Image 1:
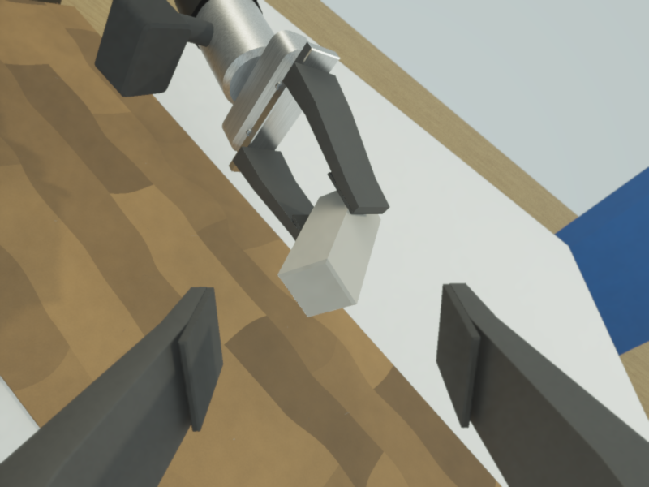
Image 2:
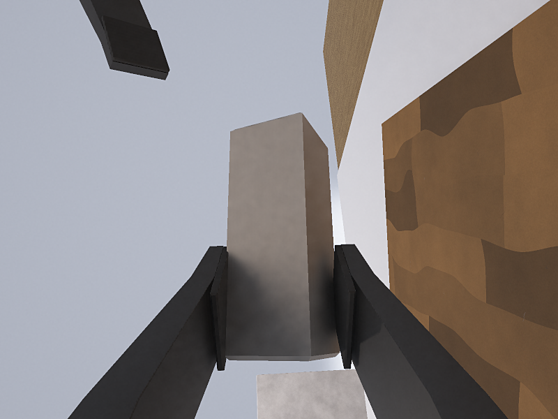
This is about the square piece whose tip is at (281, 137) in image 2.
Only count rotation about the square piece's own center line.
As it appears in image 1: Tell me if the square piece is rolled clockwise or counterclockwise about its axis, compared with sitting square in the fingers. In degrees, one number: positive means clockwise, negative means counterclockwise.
24
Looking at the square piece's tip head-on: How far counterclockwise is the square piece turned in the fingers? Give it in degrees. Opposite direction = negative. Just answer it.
-24
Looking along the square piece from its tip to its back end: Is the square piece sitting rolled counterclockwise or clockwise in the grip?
clockwise
